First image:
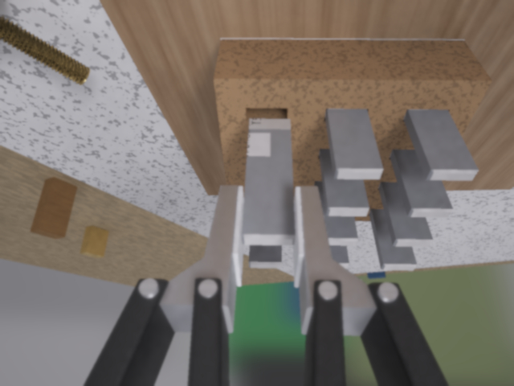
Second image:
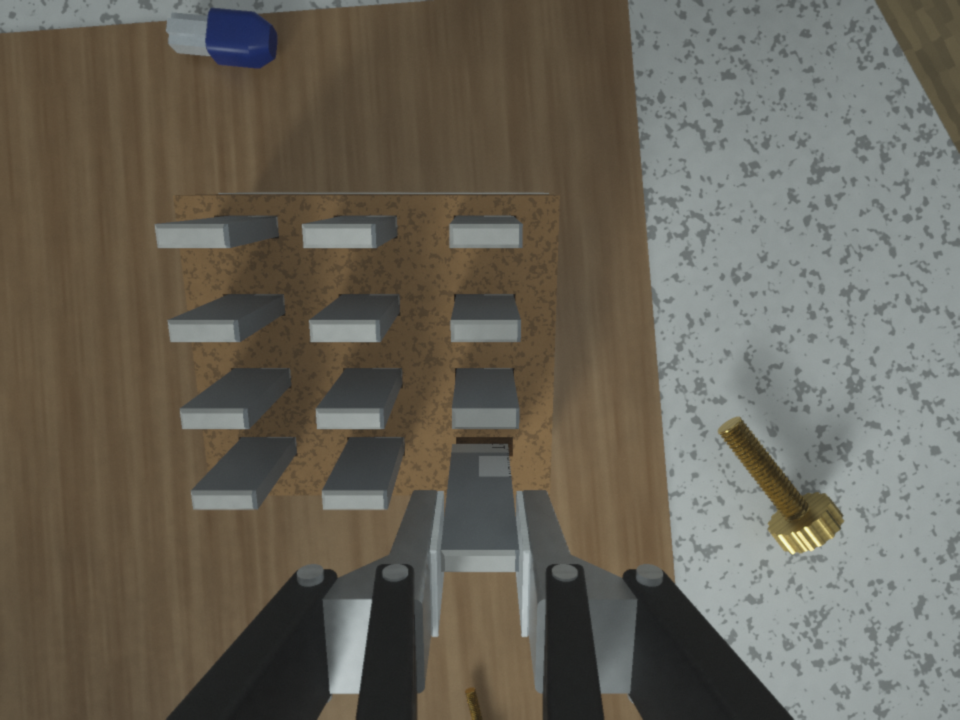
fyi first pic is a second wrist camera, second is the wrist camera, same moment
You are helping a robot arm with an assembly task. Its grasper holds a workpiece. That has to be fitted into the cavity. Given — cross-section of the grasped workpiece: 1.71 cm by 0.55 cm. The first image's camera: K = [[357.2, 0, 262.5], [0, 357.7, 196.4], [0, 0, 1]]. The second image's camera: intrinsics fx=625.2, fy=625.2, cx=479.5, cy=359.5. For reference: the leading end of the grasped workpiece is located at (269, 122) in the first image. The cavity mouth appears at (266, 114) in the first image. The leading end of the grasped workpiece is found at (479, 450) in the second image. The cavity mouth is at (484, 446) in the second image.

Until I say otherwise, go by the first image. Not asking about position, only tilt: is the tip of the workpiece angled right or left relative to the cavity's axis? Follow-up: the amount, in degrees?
0°

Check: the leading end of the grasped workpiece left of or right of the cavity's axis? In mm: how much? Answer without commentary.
Right, 1.4 mm

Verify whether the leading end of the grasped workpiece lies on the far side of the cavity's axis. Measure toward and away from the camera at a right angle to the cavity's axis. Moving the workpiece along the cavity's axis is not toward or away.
Yes

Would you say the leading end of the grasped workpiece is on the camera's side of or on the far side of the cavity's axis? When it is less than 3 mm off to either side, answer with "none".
none

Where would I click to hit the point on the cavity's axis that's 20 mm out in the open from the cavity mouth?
(266, 145)

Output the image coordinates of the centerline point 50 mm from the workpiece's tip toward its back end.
(268, 216)

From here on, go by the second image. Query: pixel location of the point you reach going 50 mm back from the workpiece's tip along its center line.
(479, 538)

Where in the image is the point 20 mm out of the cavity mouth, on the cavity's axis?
(484, 474)

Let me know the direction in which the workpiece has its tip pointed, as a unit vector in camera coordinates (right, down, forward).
[0.00, -0.27, 0.96]

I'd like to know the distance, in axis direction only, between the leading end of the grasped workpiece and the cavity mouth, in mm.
4.8 mm

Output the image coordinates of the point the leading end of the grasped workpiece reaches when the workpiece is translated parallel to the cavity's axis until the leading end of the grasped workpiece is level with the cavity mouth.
(479, 444)

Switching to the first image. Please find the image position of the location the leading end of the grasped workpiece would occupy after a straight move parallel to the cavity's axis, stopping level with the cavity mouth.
(269, 115)
